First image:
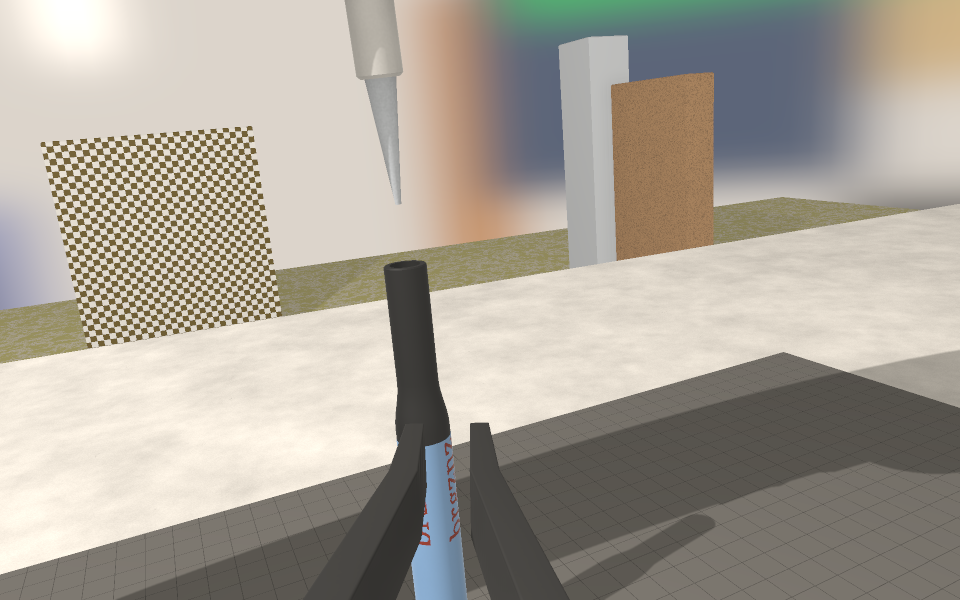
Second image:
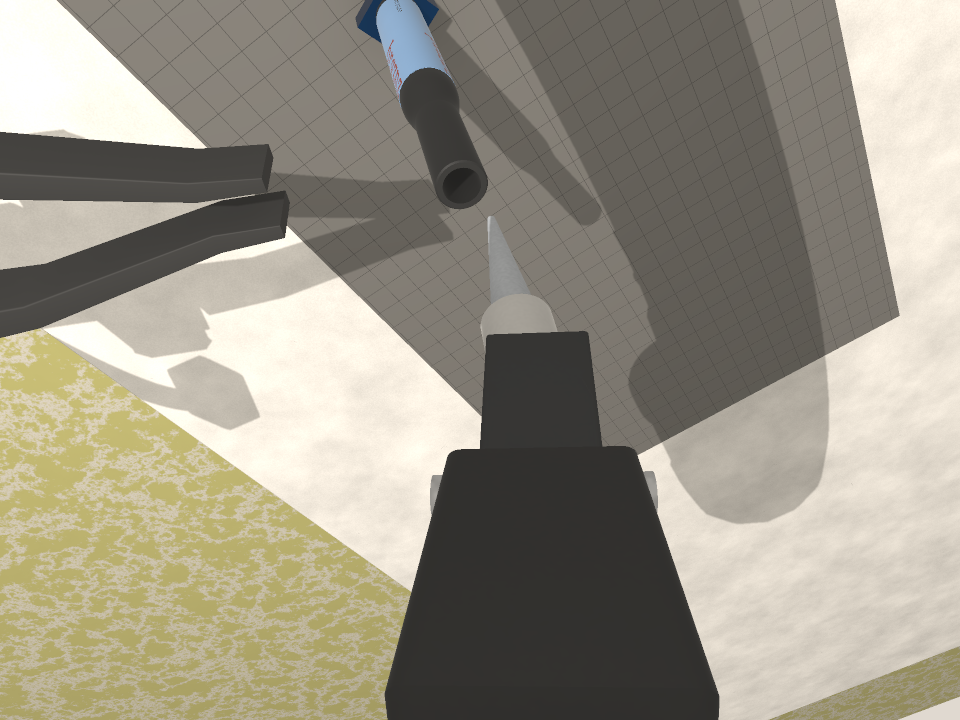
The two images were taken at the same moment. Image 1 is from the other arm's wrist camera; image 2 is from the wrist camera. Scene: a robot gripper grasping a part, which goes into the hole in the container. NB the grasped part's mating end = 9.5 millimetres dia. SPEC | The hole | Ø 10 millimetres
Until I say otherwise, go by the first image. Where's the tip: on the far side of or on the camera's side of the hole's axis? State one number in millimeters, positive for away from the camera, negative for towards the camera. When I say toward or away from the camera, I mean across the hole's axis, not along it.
3.7

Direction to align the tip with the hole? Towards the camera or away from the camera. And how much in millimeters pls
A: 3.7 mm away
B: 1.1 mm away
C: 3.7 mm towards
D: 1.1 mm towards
C

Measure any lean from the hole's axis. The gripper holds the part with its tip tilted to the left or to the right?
The tip is tilted to the right.

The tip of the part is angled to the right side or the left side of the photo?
It is angled to the right side.

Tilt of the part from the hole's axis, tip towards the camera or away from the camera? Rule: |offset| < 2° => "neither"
away

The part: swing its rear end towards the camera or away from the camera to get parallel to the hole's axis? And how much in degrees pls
away, 5°

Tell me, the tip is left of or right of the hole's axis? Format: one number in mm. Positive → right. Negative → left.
0.0
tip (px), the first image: (398, 204)
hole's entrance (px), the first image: (404, 264)
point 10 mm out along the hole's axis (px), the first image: (401, 233)
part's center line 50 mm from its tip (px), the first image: (374, 35)
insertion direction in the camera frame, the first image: [0.08, 0.97, 0.25]
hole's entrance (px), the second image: (461, 186)
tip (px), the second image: (491, 219)
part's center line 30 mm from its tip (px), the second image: (509, 294)
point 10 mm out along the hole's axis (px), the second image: (469, 205)
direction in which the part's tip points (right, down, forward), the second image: [-0.11, -0.66, 0.74]
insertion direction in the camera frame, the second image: [-0.20, -0.66, 0.73]
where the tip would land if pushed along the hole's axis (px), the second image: (475, 181)
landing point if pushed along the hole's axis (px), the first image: (404, 262)
